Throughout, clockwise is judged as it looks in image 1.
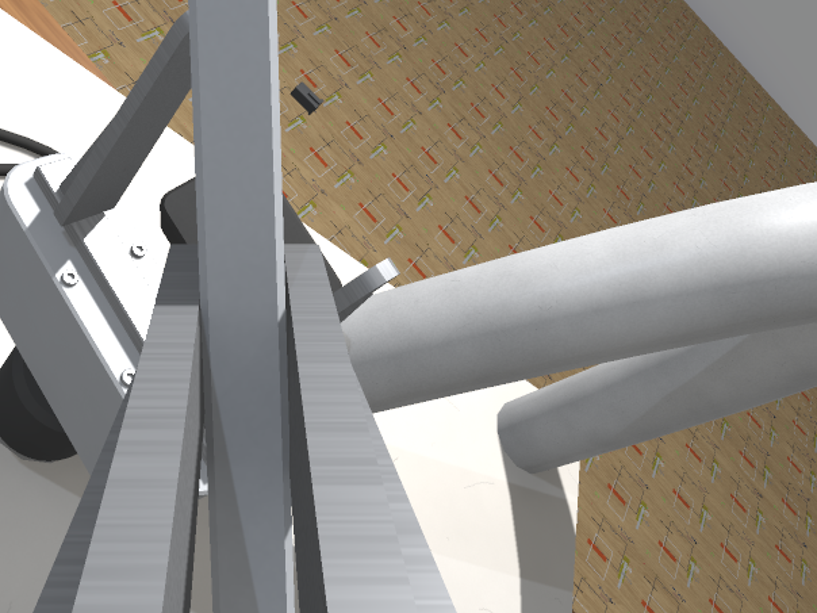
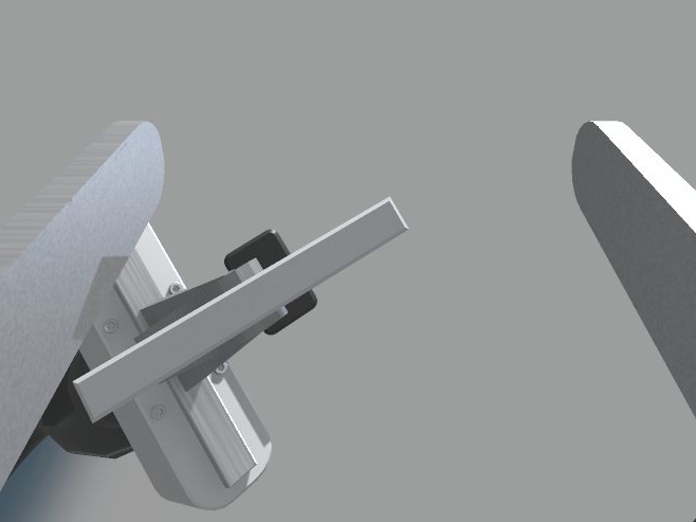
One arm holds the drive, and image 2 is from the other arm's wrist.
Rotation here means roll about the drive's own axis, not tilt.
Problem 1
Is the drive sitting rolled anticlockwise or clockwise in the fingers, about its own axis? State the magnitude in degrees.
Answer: Anticlockwise, 2°
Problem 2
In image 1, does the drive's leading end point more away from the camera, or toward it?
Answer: Away
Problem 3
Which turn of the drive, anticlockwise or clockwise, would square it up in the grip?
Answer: Clockwise
